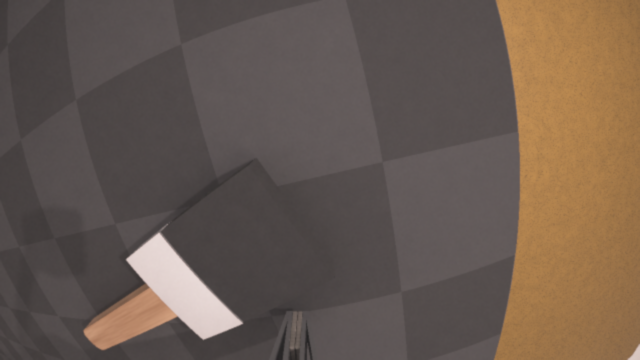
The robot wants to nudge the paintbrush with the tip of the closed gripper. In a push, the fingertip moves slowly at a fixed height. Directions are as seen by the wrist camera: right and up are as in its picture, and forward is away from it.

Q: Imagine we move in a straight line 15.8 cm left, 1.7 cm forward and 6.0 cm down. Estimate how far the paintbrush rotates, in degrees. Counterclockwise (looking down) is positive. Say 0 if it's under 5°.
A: 0

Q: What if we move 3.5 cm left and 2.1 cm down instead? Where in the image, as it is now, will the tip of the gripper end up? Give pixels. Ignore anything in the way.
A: (226, 353)
